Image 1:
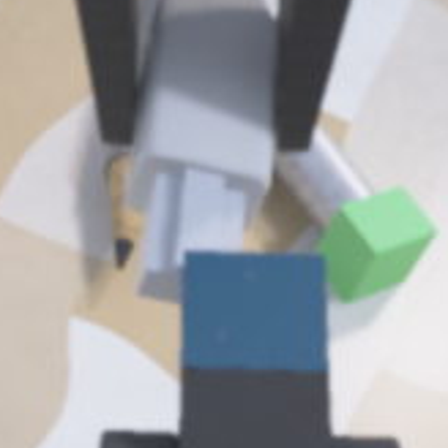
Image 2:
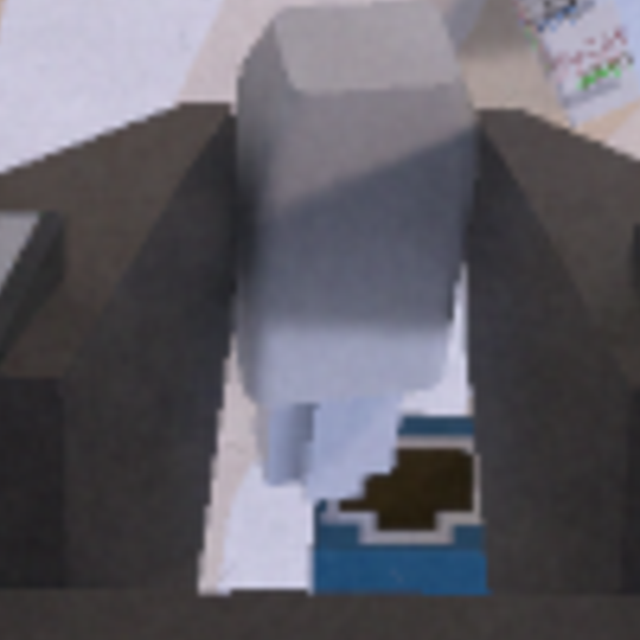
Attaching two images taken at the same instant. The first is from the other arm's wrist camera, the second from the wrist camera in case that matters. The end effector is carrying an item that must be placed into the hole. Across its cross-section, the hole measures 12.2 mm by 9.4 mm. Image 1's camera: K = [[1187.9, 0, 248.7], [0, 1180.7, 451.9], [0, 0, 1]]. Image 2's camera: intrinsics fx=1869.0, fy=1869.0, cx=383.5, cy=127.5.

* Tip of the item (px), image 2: [321, 452]
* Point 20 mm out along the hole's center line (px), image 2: [413, 330]

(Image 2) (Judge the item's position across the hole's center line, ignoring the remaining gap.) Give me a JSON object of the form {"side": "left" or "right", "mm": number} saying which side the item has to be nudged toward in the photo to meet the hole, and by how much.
{"side": "right", "mm": 8}
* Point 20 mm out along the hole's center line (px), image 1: [248, 158]
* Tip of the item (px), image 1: [186, 292]
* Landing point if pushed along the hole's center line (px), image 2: [321, 456]
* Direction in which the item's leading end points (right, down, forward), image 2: [-0.09, 0.75, 0.66]
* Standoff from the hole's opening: 1 mm

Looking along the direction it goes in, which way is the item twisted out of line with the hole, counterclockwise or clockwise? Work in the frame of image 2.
It's twisted 12.1° counterclockwise out of line.

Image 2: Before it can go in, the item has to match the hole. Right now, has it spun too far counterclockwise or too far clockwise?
counterclockwise
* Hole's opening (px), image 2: [406, 480]
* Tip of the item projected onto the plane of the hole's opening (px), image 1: [186, 296]

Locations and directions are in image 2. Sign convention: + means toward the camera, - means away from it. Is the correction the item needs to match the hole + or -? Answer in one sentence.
The correction is +.
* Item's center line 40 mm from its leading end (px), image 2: [357, 125]
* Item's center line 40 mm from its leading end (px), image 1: [209, 52]
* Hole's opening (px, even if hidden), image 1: [249, 287]

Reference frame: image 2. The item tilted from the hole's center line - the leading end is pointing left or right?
Left

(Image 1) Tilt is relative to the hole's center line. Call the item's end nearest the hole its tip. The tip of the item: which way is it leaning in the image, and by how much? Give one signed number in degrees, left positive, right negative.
3.8°
